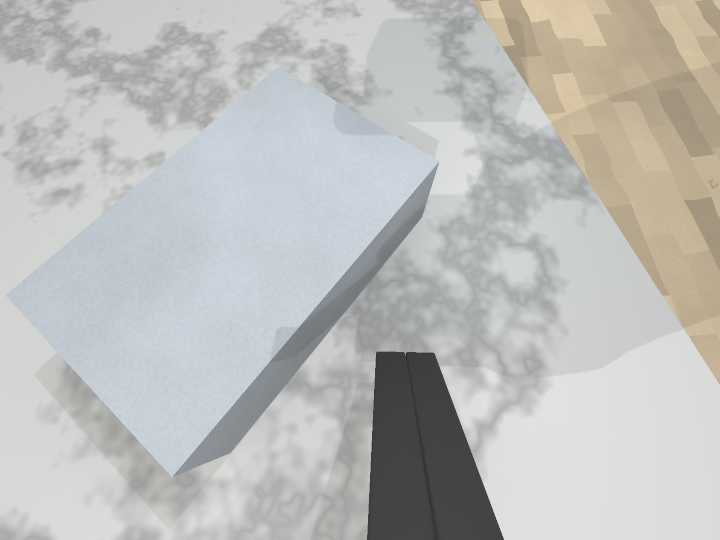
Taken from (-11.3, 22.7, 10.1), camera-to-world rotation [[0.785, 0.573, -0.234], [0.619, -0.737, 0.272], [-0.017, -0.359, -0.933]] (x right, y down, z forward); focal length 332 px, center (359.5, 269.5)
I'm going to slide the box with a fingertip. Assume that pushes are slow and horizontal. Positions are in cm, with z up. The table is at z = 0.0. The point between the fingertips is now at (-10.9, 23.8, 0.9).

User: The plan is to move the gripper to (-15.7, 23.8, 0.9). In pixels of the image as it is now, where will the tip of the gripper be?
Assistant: (274, 267)

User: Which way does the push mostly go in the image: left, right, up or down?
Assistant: left

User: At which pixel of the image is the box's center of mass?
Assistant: (255, 248)

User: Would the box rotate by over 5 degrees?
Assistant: No
